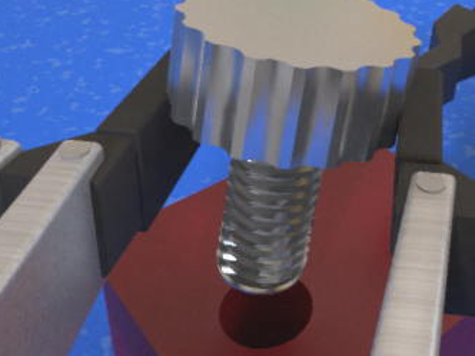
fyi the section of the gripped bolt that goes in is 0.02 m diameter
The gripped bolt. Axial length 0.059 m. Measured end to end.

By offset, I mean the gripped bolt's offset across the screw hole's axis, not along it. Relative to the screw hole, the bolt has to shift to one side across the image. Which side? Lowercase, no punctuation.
right
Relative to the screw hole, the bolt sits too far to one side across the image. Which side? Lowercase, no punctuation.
left
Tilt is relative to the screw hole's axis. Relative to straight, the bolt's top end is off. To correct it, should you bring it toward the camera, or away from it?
toward
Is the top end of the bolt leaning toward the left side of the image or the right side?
Right side
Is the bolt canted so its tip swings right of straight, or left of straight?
Left
